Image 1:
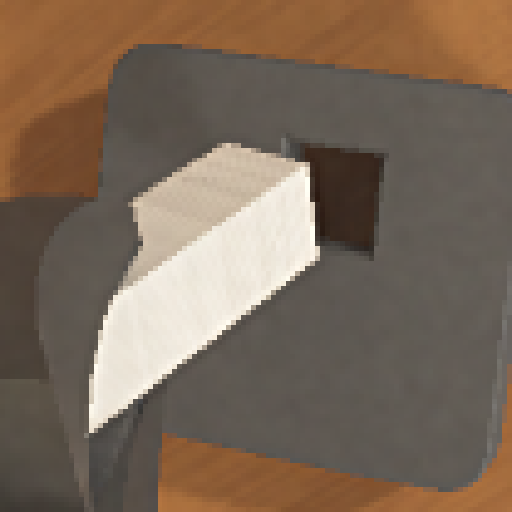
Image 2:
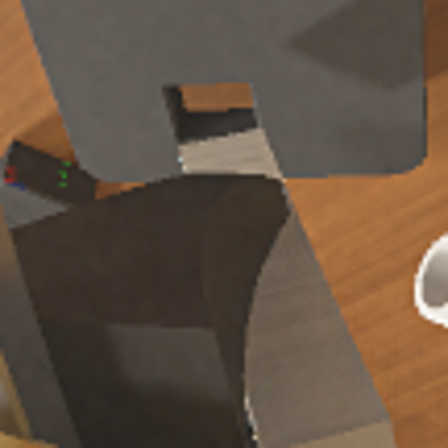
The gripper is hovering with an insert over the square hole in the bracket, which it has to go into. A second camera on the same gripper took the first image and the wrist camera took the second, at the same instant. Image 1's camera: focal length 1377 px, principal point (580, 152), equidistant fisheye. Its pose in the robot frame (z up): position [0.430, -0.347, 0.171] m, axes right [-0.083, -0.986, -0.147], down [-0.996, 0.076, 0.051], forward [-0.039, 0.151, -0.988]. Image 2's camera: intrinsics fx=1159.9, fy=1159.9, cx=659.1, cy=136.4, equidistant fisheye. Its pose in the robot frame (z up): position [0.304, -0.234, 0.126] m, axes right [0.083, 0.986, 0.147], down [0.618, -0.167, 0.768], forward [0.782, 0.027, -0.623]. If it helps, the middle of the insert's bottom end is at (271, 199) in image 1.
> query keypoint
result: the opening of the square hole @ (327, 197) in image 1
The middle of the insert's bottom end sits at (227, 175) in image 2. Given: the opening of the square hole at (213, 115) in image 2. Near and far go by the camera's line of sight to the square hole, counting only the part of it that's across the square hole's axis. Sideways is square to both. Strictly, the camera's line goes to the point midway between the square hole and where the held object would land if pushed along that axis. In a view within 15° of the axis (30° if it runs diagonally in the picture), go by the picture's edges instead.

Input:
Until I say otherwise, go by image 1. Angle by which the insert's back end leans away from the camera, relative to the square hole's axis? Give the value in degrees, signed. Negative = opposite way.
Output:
25
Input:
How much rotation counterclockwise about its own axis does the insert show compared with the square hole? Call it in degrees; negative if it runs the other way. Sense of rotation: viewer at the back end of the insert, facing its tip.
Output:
0
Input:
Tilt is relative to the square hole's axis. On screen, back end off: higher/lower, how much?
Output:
Lower, 16°
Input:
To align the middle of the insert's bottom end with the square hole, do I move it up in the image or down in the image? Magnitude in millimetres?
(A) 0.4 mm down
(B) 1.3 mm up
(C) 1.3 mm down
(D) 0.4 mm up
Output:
C
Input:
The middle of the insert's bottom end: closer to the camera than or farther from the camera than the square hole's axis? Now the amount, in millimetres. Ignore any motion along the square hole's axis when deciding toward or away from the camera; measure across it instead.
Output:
2.7 mm farther
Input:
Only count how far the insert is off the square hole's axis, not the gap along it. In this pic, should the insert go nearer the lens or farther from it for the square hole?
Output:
Nearer
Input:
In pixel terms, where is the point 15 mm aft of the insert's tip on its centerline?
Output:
(183, 260)
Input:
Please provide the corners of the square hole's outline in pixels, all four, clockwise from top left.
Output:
(286, 141), (380, 155), (368, 255), (275, 239)
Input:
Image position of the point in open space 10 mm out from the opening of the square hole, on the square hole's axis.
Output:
(298, 205)
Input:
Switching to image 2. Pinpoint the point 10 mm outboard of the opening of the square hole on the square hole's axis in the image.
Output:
(207, 170)
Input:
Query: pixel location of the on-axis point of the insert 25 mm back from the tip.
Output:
(257, 265)
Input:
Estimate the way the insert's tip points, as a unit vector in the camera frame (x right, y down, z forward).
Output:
[-0.46, -0.40, 0.79]
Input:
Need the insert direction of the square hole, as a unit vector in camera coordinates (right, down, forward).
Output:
[-0.15, -0.77, 0.62]
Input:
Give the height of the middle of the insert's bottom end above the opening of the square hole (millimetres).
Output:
10.8
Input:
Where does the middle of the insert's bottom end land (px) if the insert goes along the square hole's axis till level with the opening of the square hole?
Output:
(234, 115)
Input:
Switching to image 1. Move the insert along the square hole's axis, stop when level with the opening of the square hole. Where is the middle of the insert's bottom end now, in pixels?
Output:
(303, 192)
